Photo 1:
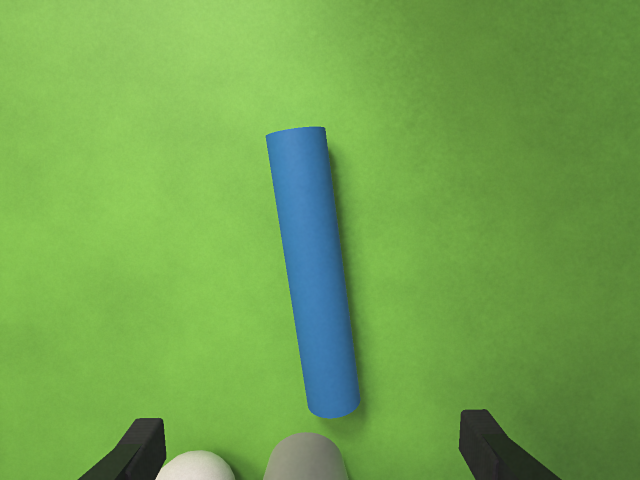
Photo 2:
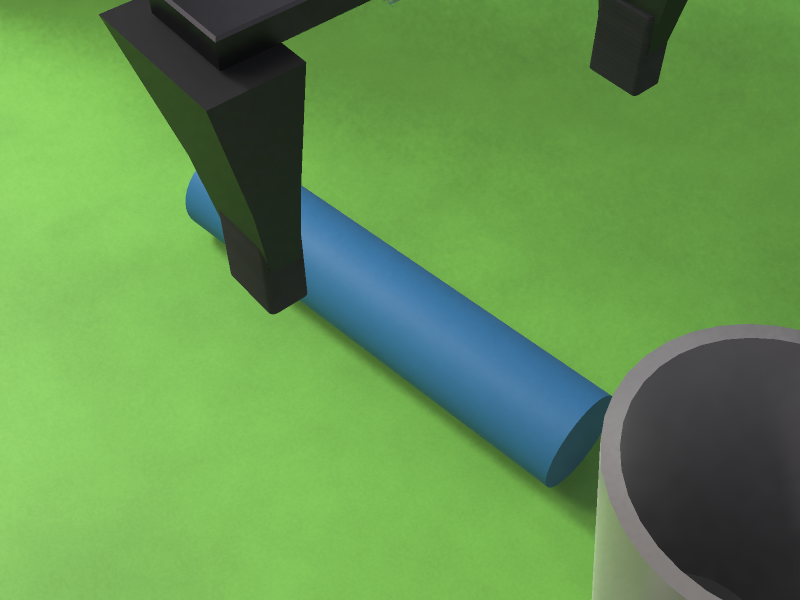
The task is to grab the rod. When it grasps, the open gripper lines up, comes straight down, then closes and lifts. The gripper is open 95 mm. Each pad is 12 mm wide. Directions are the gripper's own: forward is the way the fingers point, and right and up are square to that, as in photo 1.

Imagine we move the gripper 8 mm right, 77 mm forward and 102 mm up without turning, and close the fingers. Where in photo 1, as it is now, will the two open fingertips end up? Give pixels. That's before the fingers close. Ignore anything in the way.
[228, 138] and [421, 137]

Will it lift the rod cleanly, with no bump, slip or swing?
Yes

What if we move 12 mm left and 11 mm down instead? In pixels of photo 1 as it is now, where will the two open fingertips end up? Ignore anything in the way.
[132, 470] and [422, 462]

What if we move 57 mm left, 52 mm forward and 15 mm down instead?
[88, 391] and [292, 386]

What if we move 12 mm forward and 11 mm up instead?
[177, 386] and [446, 380]

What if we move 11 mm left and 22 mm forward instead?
[160, 397] and [408, 391]

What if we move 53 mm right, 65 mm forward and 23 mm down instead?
[323, 385] and [505, 380]

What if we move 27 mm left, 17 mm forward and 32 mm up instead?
[101, 324] and [370, 319]
